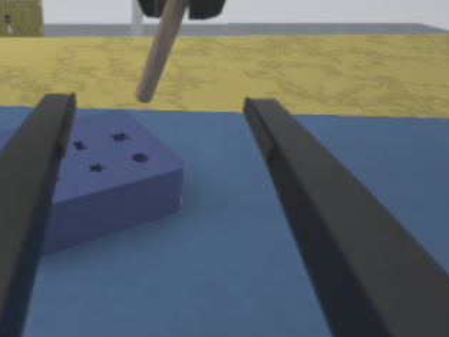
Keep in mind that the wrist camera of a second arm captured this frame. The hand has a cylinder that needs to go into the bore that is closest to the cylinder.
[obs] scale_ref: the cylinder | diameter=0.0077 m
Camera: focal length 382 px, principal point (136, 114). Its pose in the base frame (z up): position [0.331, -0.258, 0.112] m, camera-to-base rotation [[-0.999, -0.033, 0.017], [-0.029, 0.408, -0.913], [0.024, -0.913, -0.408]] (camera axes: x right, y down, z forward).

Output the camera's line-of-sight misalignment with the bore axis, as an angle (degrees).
60
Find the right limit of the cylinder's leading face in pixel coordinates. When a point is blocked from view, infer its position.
(151, 99)
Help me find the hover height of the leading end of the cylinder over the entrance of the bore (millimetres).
29.5
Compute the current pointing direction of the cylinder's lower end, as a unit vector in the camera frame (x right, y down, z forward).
[-0.26, 0.72, 0.64]
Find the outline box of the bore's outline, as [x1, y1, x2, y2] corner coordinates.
[131, 153, 149, 162]
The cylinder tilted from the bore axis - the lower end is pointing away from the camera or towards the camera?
away
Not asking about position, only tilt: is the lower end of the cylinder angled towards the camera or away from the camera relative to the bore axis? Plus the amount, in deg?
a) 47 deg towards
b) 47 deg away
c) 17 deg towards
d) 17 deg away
d
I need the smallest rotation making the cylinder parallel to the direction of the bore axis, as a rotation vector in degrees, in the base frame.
[17, 15, 0]
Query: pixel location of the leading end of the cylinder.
(143, 97)
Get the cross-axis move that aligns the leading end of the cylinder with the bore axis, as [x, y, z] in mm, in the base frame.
[0.2, -0.2, 0.0]
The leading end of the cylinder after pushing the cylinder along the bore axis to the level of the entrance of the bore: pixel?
(141, 157)
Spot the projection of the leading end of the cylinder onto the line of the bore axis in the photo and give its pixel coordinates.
(142, 96)
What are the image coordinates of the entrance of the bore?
(140, 157)
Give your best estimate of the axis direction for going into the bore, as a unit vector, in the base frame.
[0.00, 0.00, -1.00]
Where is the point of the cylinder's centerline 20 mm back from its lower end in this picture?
(157, 58)
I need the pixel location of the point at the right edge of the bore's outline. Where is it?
(149, 157)
